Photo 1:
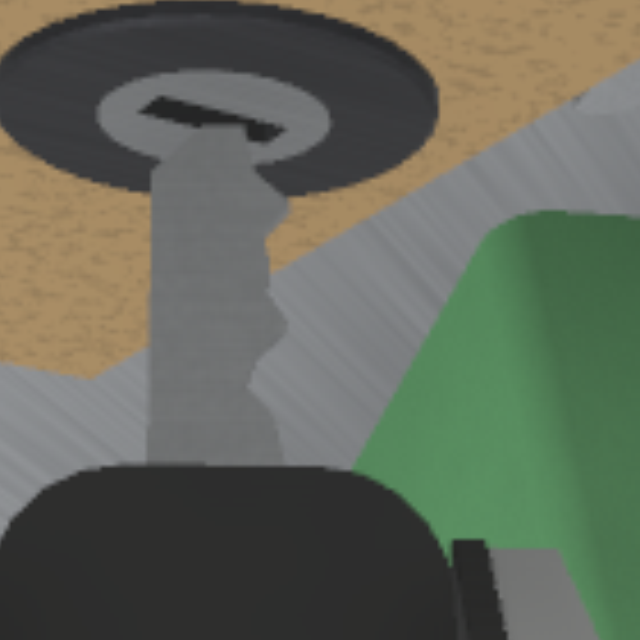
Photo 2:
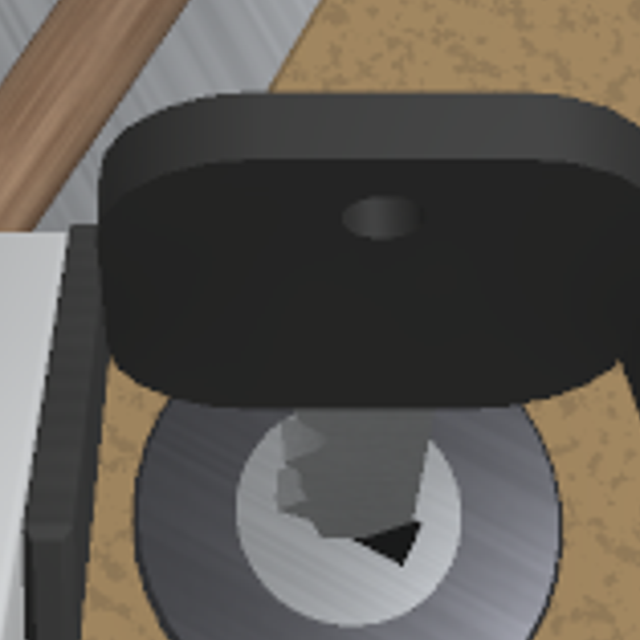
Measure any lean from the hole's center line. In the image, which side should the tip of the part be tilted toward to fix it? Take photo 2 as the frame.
Left
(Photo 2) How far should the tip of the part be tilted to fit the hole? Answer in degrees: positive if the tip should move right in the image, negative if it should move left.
-3°
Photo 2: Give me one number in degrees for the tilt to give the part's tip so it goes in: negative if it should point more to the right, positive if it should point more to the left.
+3°
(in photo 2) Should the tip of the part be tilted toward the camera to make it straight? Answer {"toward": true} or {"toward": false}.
{"toward": false}
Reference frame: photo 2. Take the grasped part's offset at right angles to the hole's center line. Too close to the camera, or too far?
Too close.
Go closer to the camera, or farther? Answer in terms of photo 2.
Farther.
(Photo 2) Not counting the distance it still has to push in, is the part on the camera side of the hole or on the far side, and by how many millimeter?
On the camera side, 1.0 mm.
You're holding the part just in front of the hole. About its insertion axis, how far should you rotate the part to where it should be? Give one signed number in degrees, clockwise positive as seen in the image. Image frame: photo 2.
+28°
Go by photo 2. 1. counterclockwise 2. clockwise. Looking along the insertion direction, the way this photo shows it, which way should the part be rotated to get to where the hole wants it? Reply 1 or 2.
2
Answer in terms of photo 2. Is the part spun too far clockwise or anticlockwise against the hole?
anticlockwise
